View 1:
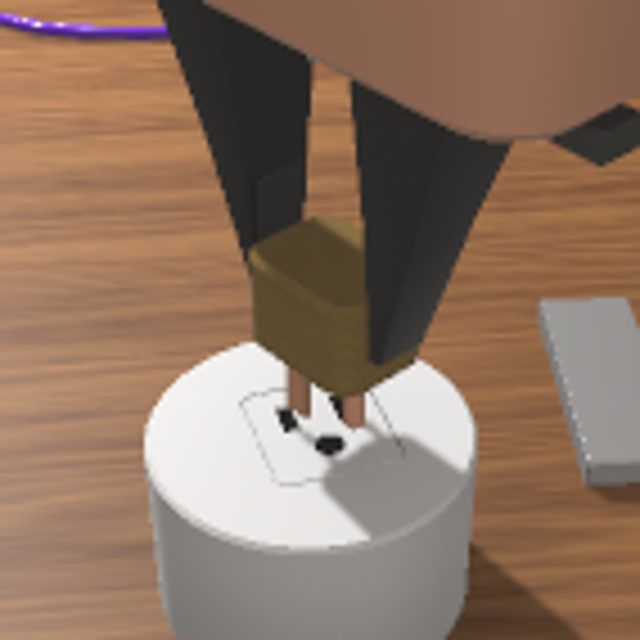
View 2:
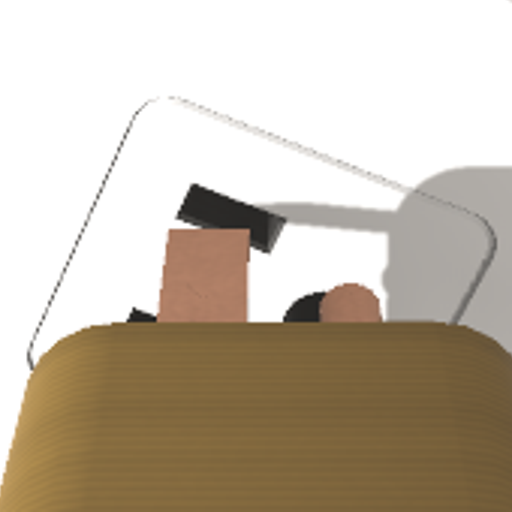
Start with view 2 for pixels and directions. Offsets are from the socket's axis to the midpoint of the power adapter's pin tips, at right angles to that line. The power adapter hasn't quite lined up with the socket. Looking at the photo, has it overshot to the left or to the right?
It has overshot to the right.
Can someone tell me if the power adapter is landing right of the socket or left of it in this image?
It's landing right of it.
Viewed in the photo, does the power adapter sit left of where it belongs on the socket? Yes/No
No
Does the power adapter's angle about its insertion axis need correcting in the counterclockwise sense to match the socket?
No.
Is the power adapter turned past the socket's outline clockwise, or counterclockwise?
counterclockwise
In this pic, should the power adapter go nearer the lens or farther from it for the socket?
Farther
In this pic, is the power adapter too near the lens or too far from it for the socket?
Too near
